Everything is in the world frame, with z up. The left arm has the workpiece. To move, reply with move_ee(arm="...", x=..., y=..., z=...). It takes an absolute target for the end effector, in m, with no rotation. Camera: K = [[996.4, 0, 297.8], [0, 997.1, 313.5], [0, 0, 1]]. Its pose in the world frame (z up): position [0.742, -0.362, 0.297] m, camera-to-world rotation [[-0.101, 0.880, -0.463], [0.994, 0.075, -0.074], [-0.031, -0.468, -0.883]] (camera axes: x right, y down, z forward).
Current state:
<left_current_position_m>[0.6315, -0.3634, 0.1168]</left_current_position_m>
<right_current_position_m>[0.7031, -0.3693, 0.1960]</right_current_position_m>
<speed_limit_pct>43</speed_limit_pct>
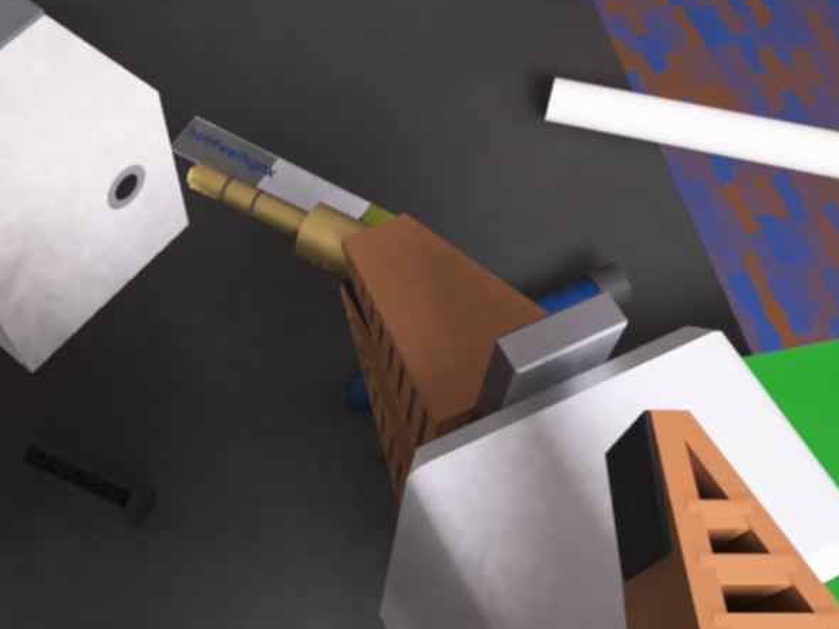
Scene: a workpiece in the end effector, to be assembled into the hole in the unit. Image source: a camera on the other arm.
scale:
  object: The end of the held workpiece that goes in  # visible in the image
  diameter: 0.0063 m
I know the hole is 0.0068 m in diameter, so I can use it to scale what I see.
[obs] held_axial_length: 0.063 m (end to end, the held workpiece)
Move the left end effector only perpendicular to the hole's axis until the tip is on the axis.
move_ee(arm="left", x=0.6420, y=-0.3707, z=0.1181)
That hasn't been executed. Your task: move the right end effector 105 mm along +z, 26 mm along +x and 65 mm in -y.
move_ee(arm="right", x=0.7291, y=-0.4343, z=0.3010)
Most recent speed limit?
43%
